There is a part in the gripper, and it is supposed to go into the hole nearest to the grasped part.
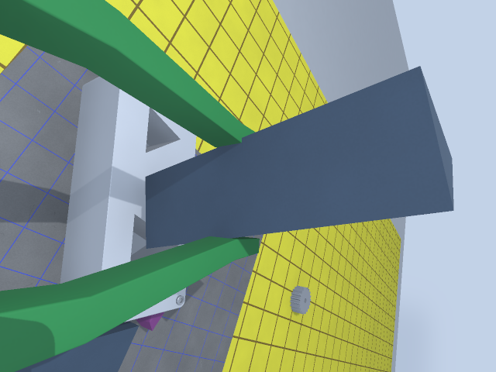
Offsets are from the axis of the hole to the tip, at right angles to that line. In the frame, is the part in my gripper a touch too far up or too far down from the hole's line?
up
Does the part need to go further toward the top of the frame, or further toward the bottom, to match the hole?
Further toward the bottom
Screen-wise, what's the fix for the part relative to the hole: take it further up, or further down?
Take it further down on the screen.
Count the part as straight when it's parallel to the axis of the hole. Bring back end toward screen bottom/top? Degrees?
Toward screen bottom, 9.4°
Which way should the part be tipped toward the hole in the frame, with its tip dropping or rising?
rising
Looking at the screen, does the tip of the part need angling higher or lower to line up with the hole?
Higher
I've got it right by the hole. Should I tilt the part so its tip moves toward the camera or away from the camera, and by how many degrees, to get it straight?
Tip toward the camera, 3.3°
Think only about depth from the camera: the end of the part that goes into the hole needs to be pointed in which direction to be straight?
Toward the camera
